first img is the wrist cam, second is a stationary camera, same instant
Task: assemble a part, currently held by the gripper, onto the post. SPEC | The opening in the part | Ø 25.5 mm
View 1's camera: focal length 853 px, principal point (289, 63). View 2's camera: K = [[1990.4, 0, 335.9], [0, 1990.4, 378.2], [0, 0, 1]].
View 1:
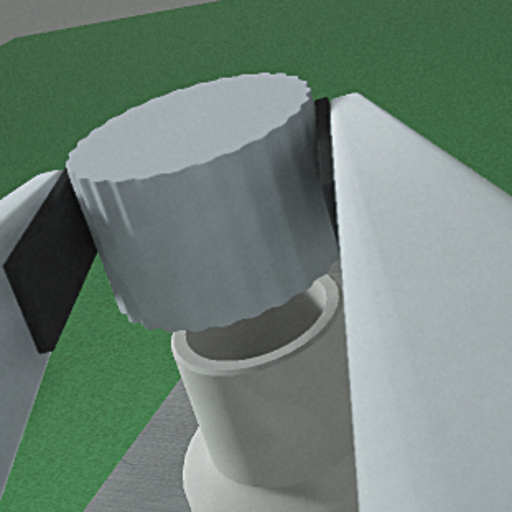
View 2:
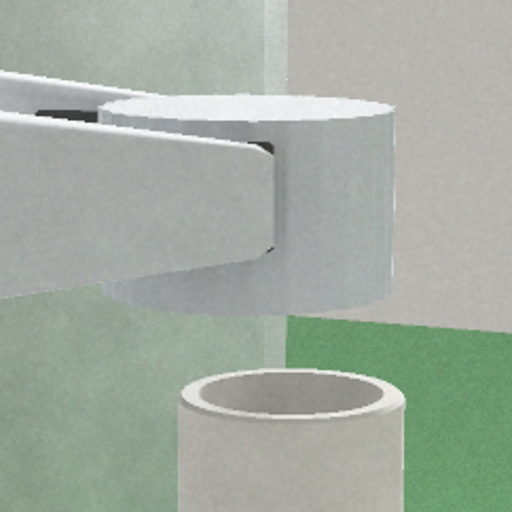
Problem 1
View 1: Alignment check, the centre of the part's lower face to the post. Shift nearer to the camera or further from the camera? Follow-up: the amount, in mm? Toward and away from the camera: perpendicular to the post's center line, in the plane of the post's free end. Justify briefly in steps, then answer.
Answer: View 1: bottom at (233, 257), post at (255, 313)
View 2: bottom at (248, 288), post at (291, 392)
Let g be the gap along the axis, d the offset away from view 1's camera, and s the offset to the right in view 1
s ≈ -0.6 mm
In view 1 it looks 7.2 mm out along the axis: 0.86 g + 0.51 d = 7.2
In view 2 it looks -4.4 mm across the axis (right is positive): 0.97 d + 0.25 s = -4.4
Solving: g = 11.0 mm, d = -4.4 mm
=> 4.4 mm further
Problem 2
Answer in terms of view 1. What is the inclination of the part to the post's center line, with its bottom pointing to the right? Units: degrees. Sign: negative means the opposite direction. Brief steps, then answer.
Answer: Bottom at (233, 257)
10 mm back along its center line: (209, 184)
If it were straight, that would be at (209, 184)
The difference has a component of 0.0 px to the right
At about 8.41 px/mm, that's 0.0 / 8.41 = 0.0 mm
Its back end leans asin(0.0 / 10) = 0° that way
=> 0
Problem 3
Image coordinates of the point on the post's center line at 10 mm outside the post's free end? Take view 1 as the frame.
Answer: (234, 247)
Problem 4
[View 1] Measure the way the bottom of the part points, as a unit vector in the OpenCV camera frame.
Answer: [0.27, 0.92, 0.27]
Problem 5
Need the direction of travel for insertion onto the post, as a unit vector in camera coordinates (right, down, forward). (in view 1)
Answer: [0.27, 0.92, 0.27]
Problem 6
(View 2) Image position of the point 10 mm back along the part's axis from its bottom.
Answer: (247, 190)
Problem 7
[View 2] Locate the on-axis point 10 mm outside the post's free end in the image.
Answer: (291, 297)
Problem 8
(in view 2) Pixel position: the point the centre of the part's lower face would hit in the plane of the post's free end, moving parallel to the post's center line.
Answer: (248, 393)
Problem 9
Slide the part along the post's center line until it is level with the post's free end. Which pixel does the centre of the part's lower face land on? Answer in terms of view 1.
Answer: (257, 332)
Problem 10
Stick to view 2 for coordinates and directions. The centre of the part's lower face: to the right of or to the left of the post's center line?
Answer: Left
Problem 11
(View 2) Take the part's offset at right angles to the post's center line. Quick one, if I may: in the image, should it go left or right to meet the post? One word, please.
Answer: right
